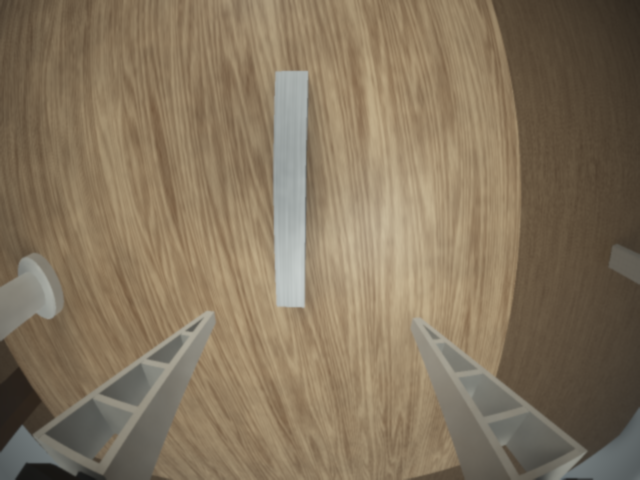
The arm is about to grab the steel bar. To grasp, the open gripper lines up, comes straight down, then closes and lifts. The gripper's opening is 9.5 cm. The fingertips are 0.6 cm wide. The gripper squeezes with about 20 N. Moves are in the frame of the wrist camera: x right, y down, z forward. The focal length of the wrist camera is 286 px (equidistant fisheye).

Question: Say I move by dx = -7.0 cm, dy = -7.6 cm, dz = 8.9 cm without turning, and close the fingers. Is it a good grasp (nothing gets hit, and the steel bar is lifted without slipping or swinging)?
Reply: No
